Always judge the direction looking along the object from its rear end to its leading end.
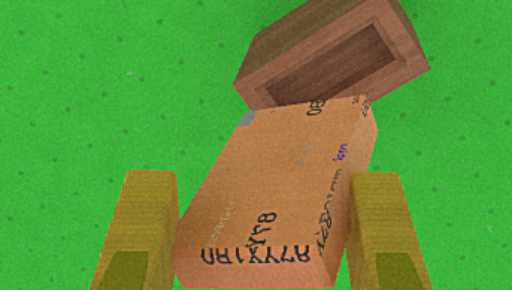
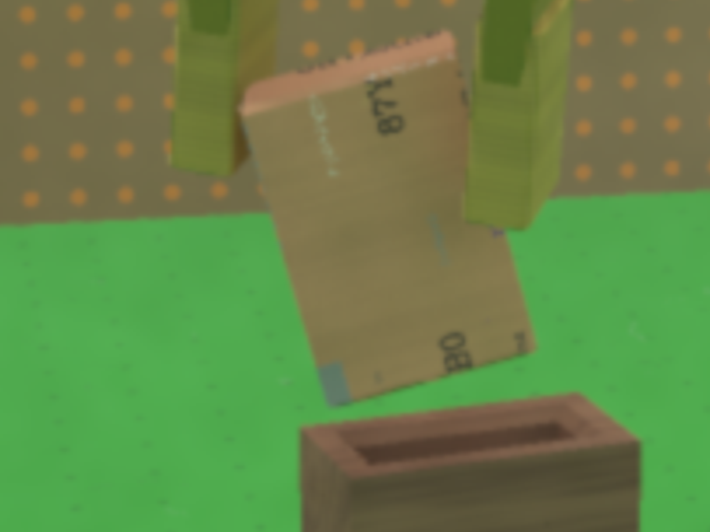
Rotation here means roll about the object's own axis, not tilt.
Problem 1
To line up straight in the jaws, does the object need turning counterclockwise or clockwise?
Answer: Clockwise
